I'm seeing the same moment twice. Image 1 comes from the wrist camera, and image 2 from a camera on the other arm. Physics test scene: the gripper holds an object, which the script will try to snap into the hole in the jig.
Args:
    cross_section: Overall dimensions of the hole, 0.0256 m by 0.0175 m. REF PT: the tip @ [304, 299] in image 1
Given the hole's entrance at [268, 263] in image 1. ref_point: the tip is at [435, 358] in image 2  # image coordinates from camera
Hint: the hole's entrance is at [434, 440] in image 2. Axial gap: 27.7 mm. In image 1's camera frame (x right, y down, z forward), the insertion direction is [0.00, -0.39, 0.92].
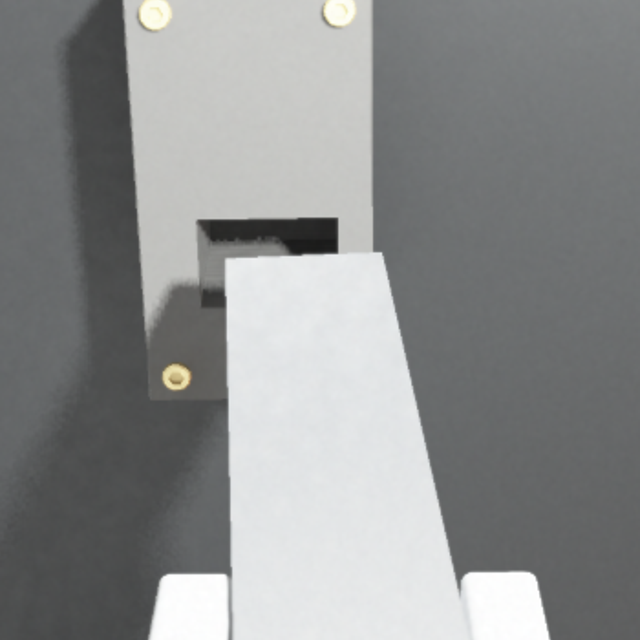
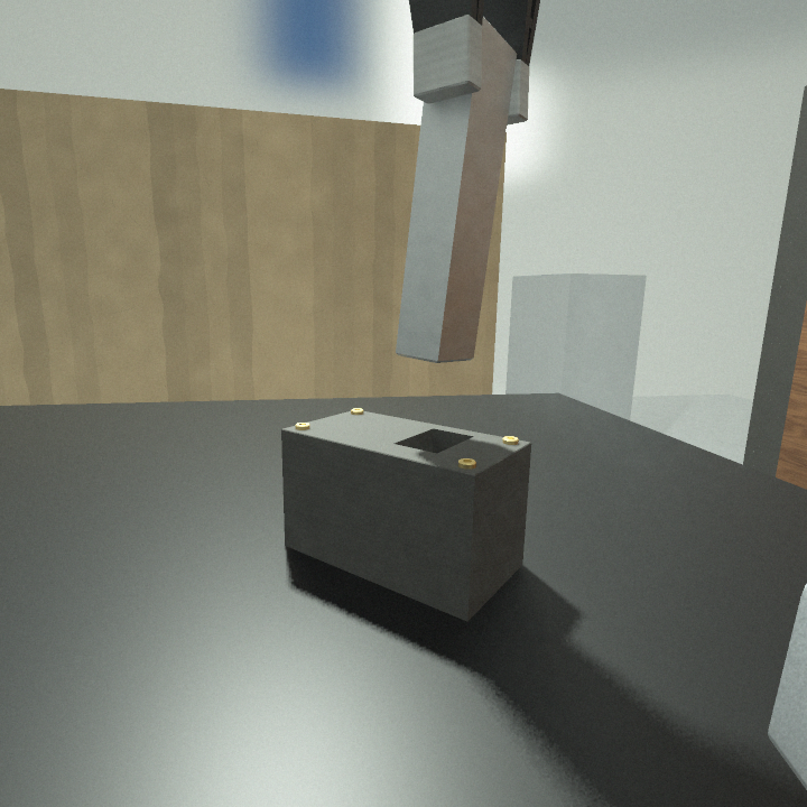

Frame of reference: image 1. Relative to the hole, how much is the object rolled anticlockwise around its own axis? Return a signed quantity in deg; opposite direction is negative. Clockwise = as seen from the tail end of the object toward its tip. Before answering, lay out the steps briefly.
Across its tip, its midline runs from [233, 302] to [375, 296]
Matched to the hole, that would run from [233, 302] to [375, 296]
So it's rolled about 0°
Answer: 0
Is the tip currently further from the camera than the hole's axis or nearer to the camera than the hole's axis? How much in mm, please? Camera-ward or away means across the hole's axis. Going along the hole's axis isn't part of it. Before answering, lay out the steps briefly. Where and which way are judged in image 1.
Image 1: tip at [304, 299], hole at [268, 263]
Image 2: tip at [435, 358], hole at [434, 440]
Let g be the gap along the axis, d the offset away from image 1's camera, and s the offset to the right in image 1
s ≈ 6.4 mm
In image 1 it looks 5.6 mm out along the axis: 0.39 g + 0.92 d - 0.03 s = 5.6
In image 2 it looks 28.9 mm out along the axis: 0.96 g - 0.16 d + 0.23 s = 28.9
Solving: g = 27.7 mm, d = -5.4 mm
Answer: 5.4 mm nearer
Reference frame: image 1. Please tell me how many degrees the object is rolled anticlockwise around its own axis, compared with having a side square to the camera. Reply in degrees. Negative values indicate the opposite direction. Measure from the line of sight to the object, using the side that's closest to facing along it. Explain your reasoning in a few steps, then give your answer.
Across its tip, its midline runs from [233, 302] to [375, 296]
Square to the camera, that would run from [233, 307] to [375, 291]
So it's rolled about 5° clockwise
Answer: -5
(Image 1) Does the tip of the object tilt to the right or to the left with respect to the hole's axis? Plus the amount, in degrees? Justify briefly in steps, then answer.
Tip at [304, 299]
50 mm back along its center line: [324, 474]
If it were straight, that would be at [304, 451]
The difference has a component of 21.9 px to the right
At about 7.44 px/mm, that's 21.9 / 7.44 = 2.9 mm
Its tail end leans asin(2.9 / 50) = 3° that way, so its tip points to the left
Answer: 3 deg left
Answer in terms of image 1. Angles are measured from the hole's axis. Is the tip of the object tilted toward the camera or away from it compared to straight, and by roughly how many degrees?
Toward the camera, 4°
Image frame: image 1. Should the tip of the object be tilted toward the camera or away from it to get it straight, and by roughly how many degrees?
Away from the camera, 4°
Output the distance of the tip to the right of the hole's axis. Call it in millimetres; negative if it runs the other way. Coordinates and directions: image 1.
6.4
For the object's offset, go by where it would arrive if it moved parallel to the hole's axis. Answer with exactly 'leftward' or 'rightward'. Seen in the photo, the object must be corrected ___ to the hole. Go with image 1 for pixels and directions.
leftward
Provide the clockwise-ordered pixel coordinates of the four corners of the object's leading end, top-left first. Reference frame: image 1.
[231, 260], [375, 254], [375, 336], [234, 342]
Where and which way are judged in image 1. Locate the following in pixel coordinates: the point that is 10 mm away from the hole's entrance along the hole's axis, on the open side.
[267, 285]
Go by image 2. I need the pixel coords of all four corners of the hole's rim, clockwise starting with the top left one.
[393, 443], [433, 428], [474, 436], [437, 453]
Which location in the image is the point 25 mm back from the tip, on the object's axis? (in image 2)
[444, 286]
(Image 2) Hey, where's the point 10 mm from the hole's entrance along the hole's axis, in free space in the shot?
[435, 412]
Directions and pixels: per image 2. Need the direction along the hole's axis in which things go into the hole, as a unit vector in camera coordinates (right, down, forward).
[-0.02, 0.98, 0.21]
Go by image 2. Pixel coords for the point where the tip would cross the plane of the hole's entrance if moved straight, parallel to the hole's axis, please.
[433, 433]
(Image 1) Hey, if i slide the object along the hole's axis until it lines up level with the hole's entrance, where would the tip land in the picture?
[304, 237]
